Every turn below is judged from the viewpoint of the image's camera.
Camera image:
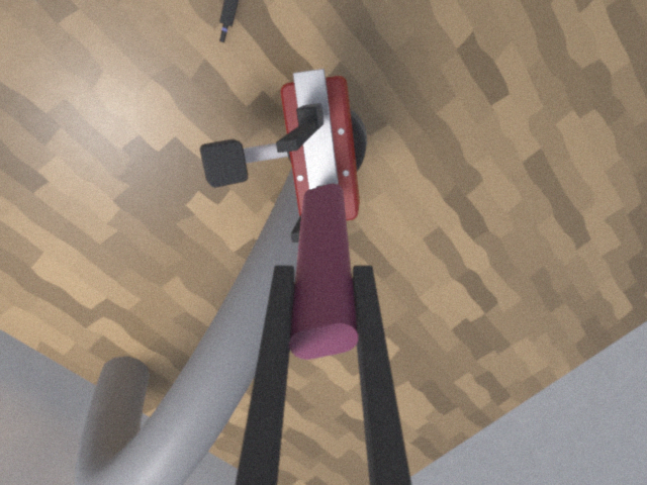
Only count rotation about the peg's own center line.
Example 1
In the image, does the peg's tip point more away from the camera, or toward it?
away
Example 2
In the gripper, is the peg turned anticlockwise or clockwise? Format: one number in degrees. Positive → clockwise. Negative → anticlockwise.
-15
